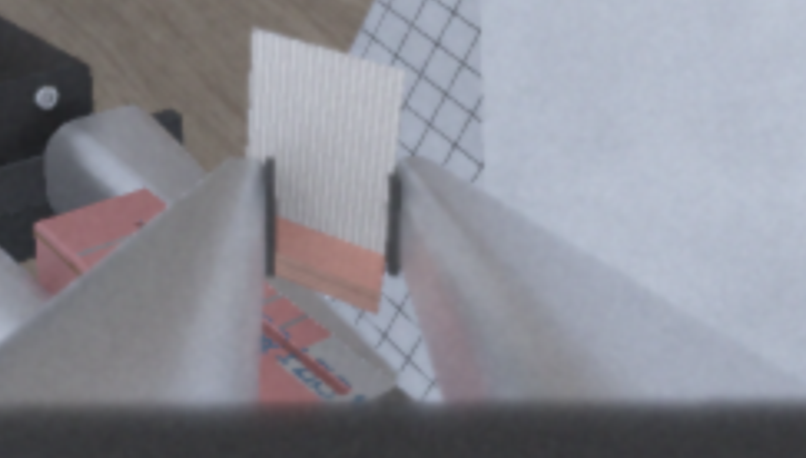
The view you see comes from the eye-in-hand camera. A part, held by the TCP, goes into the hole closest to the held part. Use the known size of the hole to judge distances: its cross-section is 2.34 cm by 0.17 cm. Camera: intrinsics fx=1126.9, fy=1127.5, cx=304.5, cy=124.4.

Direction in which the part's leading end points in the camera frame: [-0.06, 0.89, 0.45]
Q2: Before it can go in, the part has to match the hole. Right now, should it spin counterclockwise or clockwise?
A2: clockwise
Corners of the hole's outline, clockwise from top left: (242, 312), (251, 309), (350, 390), (341, 395)
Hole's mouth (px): (294, 350)
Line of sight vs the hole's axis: 52°
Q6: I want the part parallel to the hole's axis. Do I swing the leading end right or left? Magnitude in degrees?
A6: 0°
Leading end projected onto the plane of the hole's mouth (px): (304, 345)
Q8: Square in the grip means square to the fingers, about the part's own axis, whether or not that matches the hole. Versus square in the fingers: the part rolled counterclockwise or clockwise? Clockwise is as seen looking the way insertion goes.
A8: Clockwise
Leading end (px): (309, 286)
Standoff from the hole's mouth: 11 mm
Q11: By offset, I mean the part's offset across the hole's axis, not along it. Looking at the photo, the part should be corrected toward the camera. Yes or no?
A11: Yes
